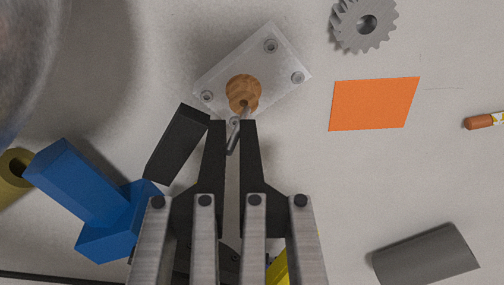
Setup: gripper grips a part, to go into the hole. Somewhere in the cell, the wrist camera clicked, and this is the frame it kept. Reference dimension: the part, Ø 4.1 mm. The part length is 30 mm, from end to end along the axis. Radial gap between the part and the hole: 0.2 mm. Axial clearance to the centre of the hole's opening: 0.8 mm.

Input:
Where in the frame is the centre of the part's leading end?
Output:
(247, 108)
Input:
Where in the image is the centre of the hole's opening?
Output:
(243, 103)
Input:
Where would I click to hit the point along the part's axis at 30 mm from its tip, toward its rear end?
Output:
(228, 152)
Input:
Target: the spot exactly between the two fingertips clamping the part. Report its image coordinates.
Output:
(233, 132)
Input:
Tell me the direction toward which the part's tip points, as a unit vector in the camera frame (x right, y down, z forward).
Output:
[0.27, -0.69, 0.67]
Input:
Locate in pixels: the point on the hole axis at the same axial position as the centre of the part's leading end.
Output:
(243, 104)
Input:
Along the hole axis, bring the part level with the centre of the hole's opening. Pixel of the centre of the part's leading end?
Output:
(247, 107)
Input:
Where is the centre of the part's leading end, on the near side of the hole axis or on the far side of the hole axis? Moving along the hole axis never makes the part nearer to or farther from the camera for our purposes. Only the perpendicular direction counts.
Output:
Far side
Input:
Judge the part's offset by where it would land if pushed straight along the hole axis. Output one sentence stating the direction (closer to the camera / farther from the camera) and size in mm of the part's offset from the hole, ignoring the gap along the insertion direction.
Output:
The part is 3 mm farther from the camera.
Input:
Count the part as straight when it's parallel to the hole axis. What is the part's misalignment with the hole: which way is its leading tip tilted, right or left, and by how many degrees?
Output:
Right, 17 degrees
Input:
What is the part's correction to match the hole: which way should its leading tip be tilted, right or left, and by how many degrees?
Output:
Left, 17 degrees
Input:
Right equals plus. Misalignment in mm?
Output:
2 mm
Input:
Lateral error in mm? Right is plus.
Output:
2 mm
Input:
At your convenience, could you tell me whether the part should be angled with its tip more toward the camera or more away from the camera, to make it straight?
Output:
Away
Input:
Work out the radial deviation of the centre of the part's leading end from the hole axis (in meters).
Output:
0.003 m
